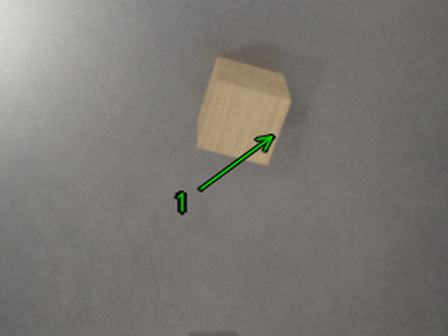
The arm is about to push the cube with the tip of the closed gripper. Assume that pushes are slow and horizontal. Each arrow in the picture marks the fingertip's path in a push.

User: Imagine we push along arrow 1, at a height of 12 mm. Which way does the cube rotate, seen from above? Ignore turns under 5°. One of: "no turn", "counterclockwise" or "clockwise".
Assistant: counterclockwise
